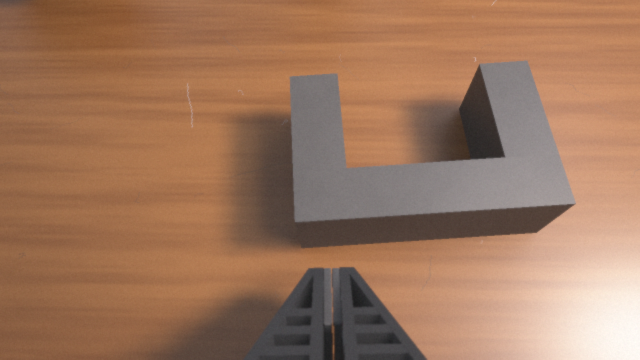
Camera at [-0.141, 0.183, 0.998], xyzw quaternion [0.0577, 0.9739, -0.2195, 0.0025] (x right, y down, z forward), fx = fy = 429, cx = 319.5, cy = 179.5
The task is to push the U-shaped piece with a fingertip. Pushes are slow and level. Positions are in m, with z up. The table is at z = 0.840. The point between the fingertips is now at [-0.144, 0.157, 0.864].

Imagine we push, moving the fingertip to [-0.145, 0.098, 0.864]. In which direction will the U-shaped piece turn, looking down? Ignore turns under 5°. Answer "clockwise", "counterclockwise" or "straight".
clockwise

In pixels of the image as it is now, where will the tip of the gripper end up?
[315, 127]

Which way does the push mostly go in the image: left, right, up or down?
up

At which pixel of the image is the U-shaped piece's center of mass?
[416, 169]

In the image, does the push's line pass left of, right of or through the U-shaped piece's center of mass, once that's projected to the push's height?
Left of it
